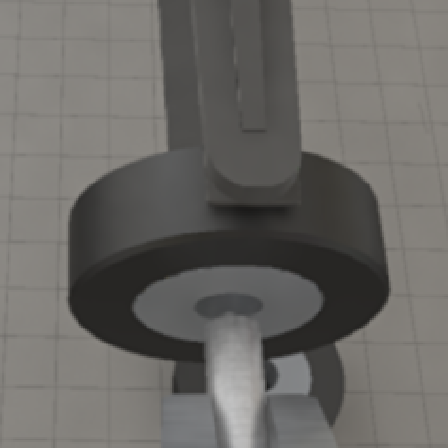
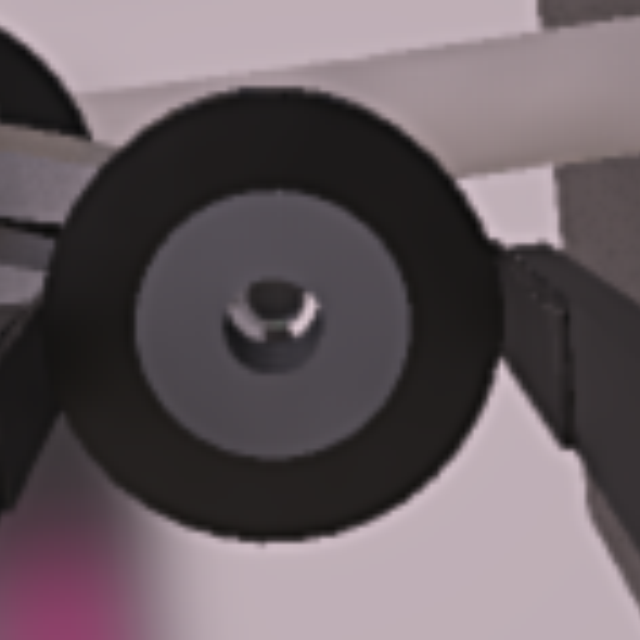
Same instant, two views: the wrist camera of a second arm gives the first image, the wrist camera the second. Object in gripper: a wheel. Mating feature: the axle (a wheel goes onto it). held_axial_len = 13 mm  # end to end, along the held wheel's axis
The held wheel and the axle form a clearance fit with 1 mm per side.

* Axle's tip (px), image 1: (231, 319)
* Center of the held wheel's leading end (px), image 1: (228, 307)
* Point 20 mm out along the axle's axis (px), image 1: (222, 194)
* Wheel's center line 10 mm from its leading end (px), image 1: (223, 243)
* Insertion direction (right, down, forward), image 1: [0.00, 0.83, -0.56]
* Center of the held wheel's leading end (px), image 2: (272, 298)
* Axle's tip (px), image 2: (272, 297)
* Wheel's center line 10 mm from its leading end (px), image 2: (272, 319)
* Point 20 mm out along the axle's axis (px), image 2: (273, 343)
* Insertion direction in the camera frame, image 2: [-0.02, -0.23, 0.97]
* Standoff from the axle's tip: 1.9 mm
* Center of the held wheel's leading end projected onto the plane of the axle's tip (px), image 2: (272, 294)
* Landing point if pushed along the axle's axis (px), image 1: (228, 319)

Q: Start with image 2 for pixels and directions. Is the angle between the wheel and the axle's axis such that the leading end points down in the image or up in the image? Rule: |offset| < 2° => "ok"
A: ok

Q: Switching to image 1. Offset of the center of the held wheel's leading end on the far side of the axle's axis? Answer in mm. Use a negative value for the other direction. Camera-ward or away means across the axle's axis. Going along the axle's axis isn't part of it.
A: 0.0

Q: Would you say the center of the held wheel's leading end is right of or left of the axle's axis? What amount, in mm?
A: 0.3 mm left

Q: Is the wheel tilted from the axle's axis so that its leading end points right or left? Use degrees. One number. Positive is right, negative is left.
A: 0
